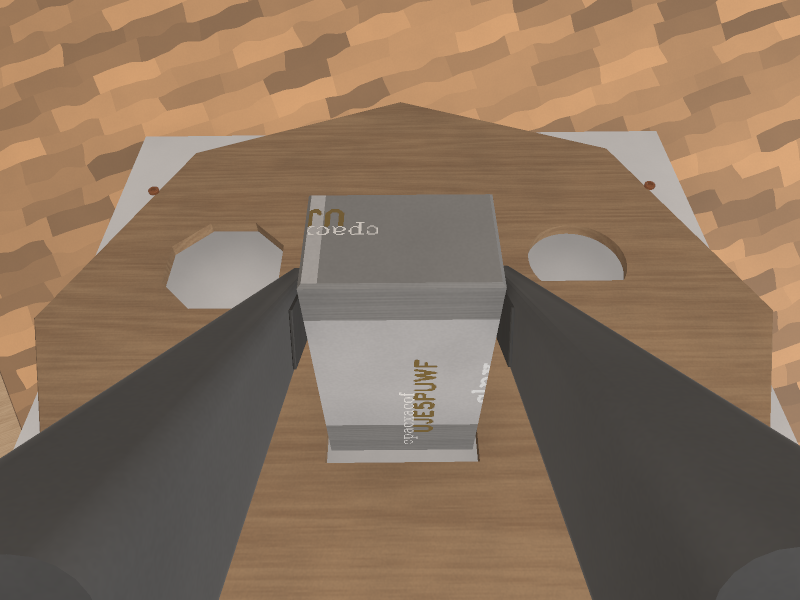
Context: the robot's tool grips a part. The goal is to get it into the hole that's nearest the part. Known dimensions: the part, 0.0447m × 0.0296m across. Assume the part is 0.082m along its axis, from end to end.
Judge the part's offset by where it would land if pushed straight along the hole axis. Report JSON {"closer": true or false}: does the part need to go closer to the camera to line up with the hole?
{"closer": false}
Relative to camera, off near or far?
Near
